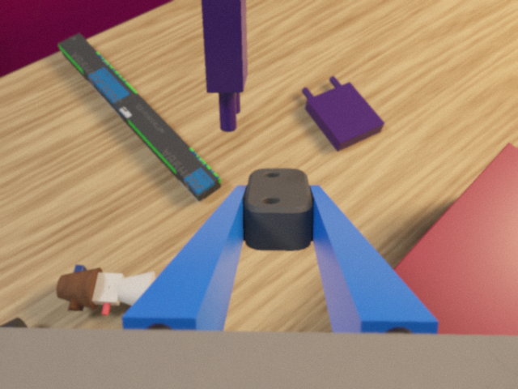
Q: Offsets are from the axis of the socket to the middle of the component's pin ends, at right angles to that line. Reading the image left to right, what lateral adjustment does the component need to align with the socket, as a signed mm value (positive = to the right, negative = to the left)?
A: +14.1 mm
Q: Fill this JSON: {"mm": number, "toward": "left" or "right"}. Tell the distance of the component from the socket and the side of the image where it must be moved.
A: {"mm": 14.1, "toward": "right"}
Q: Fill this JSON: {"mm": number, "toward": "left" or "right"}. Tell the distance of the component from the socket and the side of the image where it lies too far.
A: {"mm": 14.1, "toward": "left"}
